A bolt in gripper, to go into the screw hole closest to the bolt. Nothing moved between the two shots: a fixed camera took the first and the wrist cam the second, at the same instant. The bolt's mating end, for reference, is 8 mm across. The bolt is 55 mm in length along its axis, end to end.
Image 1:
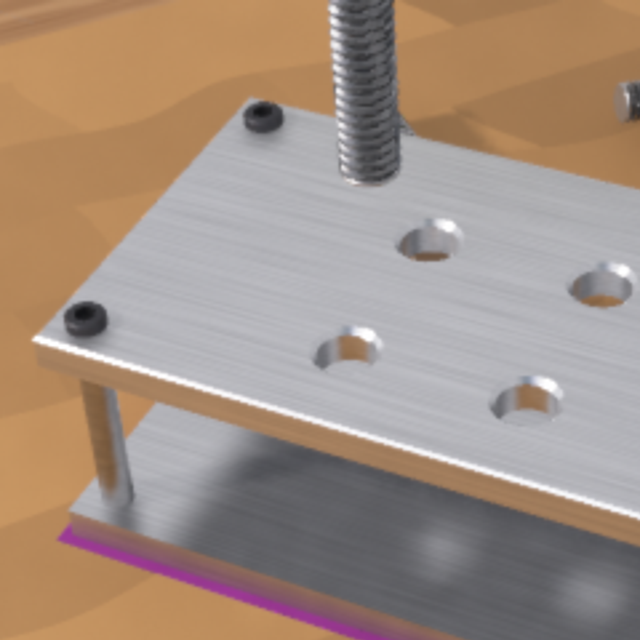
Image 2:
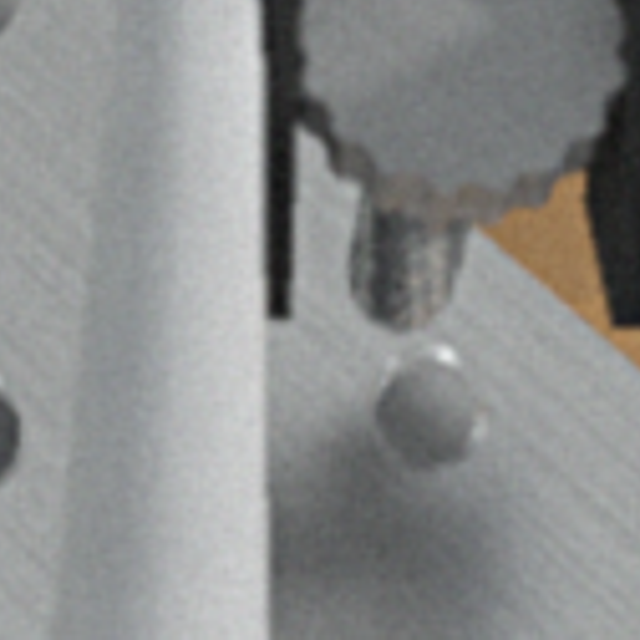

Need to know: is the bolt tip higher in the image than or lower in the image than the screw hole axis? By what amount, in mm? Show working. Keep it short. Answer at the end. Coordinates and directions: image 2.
Leading end at (399, 279), screw hole at (427, 407)
Gap along the axis ≈ 30.0 mm
Pushed straight in, it lands at (376, 375)
Its miss has a component of 31.8 px up in the image
Scale that way ≈ 12.55 px/mm
Offset = 31.8 / 12.55 = 2.5 mm
=> higher, 2.5 mm
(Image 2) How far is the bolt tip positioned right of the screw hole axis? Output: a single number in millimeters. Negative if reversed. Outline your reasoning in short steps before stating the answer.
Leading end at (399, 279), screw hole at (427, 407)
Gap along the axis ≈ 30.0 mm
Pushed straight in, it lands at (376, 375)
Its miss has a component of 49.7 px left
Scale that way ≈ 12.18 px/mm
Offset = 49.7 / 12.18 = 4.1 mm
=> -4.1
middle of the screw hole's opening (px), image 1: (346, 350)
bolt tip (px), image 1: (370, 170)
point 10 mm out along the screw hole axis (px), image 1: (342, 292)
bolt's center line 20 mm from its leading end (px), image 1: (362, 29)
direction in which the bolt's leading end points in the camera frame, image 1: [0.06, 0.68, 0.73]
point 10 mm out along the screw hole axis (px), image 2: (436, 379)
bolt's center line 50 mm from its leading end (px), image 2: (453, 55)
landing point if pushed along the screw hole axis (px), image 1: (380, 355)
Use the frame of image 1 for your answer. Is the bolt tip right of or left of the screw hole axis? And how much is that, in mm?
right, 4.6 mm
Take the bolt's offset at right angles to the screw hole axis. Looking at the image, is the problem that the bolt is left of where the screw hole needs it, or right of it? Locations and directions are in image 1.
It's right of it.
